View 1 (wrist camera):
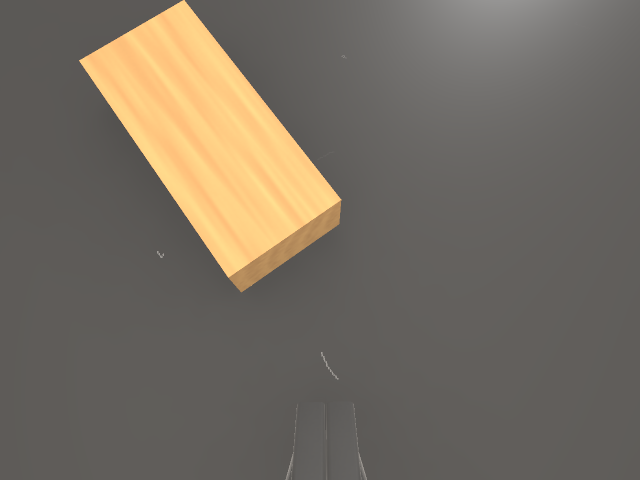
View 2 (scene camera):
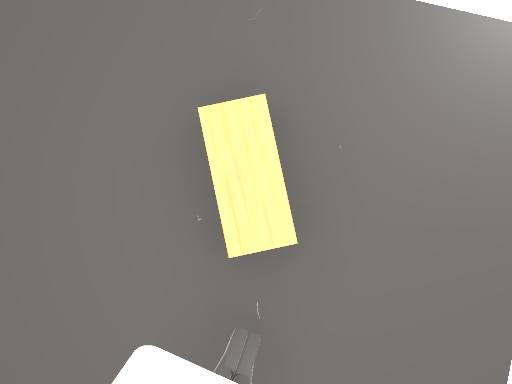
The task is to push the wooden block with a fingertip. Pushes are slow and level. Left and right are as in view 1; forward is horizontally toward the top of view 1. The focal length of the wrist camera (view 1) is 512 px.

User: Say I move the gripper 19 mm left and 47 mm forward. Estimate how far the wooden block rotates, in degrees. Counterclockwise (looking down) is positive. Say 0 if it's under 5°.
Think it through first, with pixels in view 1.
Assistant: The push goes from (325, 425) to (246, 226).
In view 1, it goes mostly up.
The center of mass is at (212, 144).
The push's line passes through the center of mass.
Pushing up, through the center of mass, slides it with almost no turn.
Answer: 0

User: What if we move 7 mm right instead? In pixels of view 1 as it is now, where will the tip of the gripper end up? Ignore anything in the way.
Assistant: (356, 426)

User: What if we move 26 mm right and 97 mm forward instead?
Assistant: (420, 49)
